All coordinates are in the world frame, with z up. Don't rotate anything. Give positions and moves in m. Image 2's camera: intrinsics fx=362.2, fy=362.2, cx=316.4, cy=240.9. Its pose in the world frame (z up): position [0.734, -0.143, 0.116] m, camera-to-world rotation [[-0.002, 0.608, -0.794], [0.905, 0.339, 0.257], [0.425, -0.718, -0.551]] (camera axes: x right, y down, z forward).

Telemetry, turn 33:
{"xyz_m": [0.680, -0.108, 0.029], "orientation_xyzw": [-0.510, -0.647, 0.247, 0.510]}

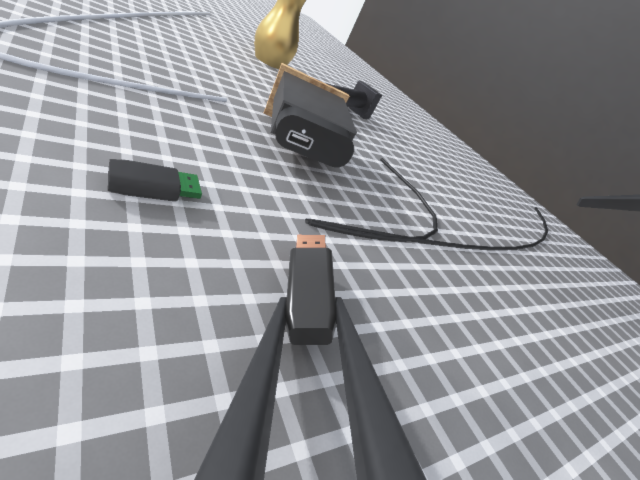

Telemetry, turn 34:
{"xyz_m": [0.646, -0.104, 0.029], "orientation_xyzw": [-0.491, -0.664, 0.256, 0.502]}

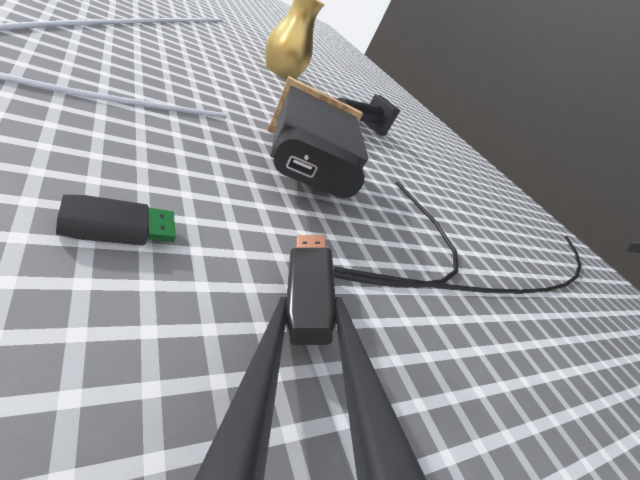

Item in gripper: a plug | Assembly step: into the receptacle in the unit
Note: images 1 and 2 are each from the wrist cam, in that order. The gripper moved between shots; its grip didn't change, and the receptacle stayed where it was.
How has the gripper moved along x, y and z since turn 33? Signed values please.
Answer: [-0.034, 0.004, 0.000]

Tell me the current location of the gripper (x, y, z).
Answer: [0.646, -0.104, 0.029]

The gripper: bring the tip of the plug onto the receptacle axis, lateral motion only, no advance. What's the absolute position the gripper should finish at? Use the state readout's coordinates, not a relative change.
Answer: [0.646, -0.114, 0.040]
